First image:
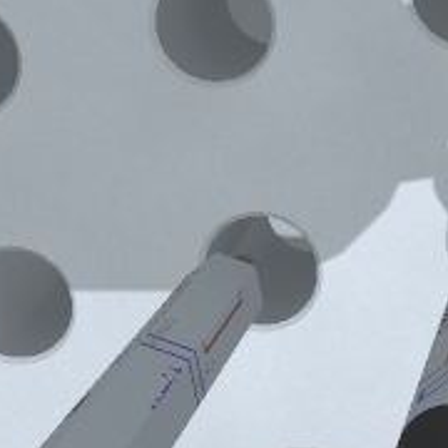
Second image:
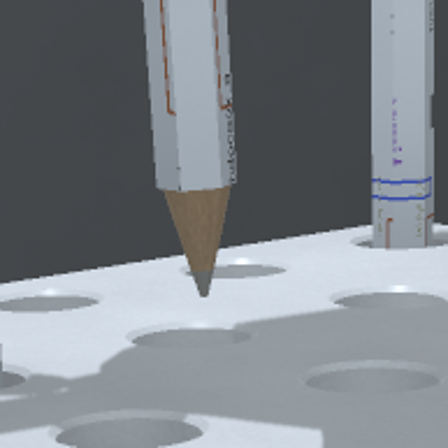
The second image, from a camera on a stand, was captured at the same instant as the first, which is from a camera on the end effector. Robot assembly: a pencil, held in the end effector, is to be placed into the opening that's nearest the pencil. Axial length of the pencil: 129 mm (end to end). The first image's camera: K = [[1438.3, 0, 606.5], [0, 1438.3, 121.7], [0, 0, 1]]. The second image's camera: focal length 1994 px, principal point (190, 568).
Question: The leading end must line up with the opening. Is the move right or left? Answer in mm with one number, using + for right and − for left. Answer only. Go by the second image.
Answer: -1.9
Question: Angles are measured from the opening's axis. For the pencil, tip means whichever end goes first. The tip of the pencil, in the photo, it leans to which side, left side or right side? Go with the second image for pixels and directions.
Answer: right
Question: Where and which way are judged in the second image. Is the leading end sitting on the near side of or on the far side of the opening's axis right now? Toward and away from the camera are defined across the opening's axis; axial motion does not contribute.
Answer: near side
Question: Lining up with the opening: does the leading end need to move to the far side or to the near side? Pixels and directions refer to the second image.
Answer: far side
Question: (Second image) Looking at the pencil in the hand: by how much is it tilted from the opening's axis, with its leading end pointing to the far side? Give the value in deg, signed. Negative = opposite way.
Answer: 1
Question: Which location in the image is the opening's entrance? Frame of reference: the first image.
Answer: (259, 272)
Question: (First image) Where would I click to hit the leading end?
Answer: (248, 258)
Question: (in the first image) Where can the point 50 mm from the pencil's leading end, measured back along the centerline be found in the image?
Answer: (152, 388)
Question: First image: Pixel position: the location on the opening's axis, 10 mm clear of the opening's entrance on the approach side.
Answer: (242, 293)
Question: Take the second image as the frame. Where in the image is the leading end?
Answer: (204, 296)
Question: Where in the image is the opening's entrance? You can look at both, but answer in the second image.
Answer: (191, 334)
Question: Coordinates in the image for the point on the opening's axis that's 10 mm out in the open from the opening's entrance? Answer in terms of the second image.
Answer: (189, 262)
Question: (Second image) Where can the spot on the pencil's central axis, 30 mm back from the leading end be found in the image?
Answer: (189, 69)
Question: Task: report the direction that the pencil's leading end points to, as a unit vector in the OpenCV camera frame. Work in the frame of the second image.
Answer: [0.07, 0.94, 0.33]
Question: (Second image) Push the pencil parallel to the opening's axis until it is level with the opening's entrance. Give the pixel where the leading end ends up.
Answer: (205, 338)
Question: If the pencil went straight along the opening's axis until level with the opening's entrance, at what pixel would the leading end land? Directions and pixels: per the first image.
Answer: (258, 247)
